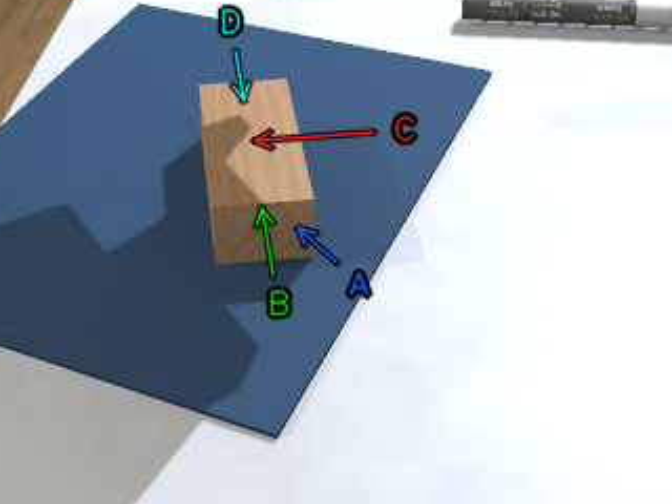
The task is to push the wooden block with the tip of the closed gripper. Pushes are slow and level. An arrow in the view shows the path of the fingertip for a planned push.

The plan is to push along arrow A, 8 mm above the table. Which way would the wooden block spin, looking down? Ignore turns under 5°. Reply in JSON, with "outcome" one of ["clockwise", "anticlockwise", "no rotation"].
{"outcome": "no rotation"}
